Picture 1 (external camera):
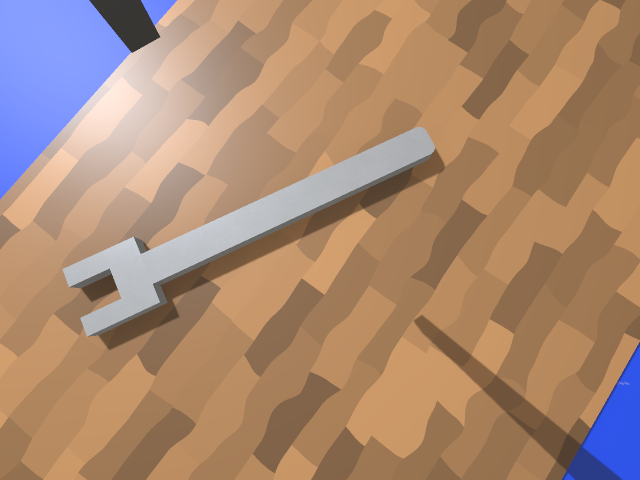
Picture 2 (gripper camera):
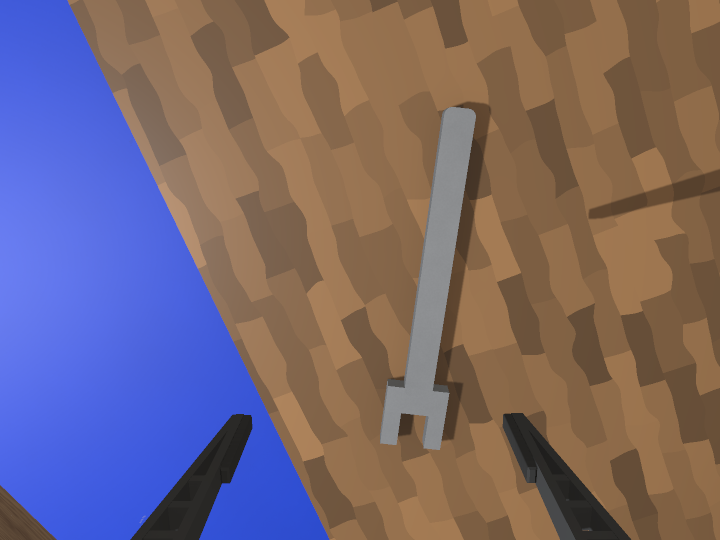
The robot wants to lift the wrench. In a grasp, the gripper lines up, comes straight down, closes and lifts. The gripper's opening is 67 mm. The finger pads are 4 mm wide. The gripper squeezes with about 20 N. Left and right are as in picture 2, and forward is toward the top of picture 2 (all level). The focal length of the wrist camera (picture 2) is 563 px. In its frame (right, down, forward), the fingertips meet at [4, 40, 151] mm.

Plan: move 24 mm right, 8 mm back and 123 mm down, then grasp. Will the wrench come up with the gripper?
No
